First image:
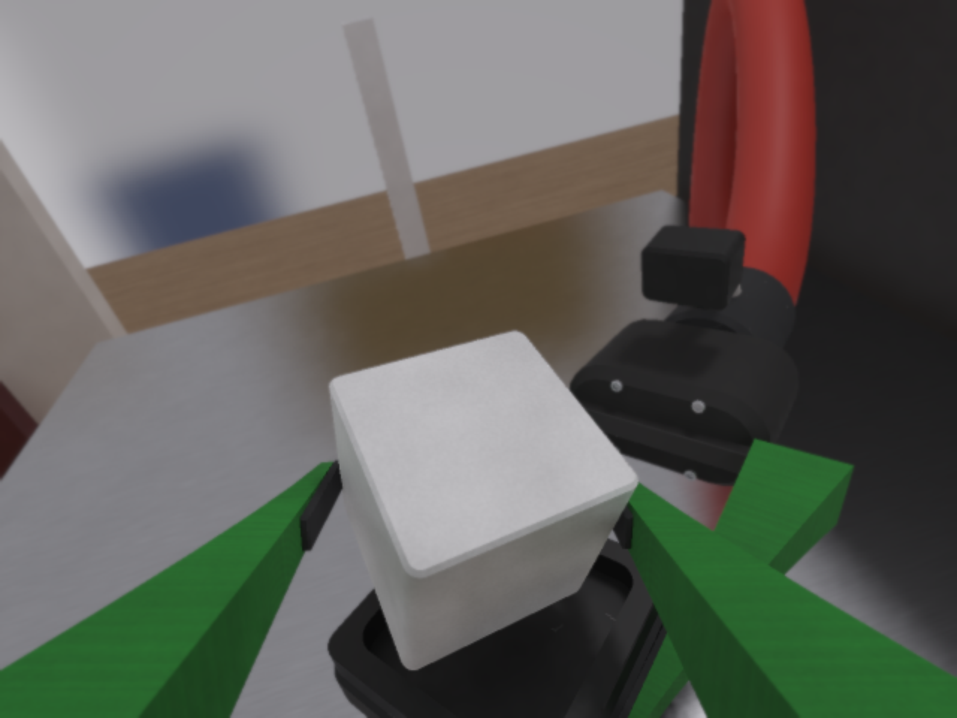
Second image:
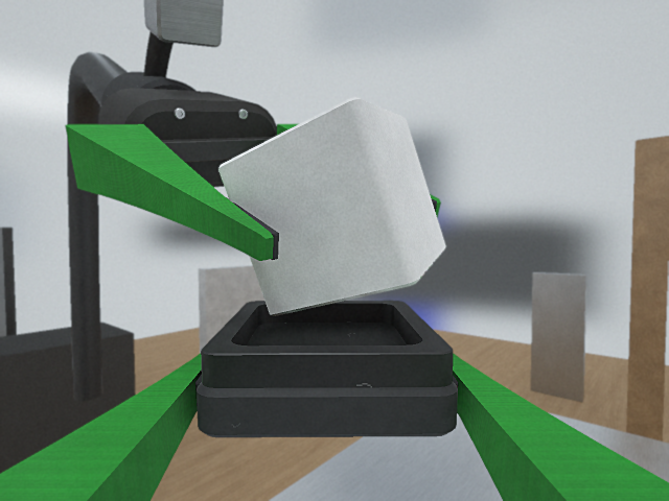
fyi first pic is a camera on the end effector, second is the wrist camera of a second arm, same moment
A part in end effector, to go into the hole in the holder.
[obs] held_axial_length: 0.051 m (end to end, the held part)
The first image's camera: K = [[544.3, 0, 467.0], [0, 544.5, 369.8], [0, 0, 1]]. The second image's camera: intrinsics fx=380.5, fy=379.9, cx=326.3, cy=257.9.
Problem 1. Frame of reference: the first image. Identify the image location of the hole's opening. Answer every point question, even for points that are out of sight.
[498, 605]

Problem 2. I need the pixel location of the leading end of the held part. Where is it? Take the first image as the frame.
[458, 542]

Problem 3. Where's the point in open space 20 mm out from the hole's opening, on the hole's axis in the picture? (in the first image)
[487, 558]

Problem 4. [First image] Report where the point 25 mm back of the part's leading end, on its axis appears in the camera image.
[466, 493]

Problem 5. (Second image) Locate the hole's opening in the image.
[326, 320]

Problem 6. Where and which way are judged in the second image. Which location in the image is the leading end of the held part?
[364, 280]

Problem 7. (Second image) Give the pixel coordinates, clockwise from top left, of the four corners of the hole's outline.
[259, 303], [391, 303], [427, 345], [226, 345]

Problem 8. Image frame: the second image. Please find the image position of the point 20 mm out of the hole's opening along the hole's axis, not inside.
[326, 265]

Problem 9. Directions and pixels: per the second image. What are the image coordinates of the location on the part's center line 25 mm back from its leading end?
[341, 212]

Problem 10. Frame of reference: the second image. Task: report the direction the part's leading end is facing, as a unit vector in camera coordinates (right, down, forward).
[0.32, 0.94, 0.07]

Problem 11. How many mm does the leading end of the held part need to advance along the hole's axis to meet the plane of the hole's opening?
14.9 mm

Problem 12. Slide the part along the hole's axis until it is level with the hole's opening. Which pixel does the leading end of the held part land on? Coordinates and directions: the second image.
[363, 322]

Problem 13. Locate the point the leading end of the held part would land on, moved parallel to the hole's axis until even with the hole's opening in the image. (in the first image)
[466, 575]

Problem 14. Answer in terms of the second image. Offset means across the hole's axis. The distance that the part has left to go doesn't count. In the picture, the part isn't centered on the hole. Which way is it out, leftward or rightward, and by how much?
Rightward, 13.4 mm

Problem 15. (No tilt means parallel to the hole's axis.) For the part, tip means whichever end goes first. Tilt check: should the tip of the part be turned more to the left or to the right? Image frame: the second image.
left

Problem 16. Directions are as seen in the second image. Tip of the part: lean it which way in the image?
Left

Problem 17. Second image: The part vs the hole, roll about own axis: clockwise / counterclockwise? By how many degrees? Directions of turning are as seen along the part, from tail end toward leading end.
Clockwise, 27.7 degrees

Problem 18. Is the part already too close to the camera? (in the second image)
Yes

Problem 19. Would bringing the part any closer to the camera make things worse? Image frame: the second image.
Yes

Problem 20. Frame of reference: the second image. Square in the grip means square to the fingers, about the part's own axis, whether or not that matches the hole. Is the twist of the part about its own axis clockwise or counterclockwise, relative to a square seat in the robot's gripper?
Counterclockwise

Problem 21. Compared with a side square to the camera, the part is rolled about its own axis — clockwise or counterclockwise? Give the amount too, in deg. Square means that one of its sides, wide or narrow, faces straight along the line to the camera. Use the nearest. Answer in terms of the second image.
Clockwise, 24.5 degrees

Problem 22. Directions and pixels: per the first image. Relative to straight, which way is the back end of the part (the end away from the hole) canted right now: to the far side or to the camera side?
Camera side

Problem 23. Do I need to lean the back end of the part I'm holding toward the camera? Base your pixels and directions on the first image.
No.
